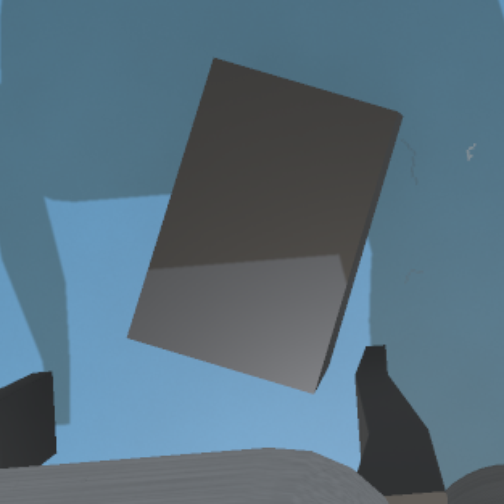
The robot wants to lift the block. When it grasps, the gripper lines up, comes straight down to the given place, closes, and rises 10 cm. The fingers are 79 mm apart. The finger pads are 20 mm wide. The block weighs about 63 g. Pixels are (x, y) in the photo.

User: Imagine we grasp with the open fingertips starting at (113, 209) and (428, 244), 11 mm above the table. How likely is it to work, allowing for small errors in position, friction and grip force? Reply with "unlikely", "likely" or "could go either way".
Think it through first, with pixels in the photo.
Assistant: Way in: clear.
The fingers overlap it by 12 mm from their tips.
Width at the pads: 49 mm
Once gripped, the pads press on it about 10° from head-on.
Weight: about 63 g
Center of mass: (274, 219), 2 mm horizontally from the middle of where it's gripped
The pads can hold that.
Answer: likely
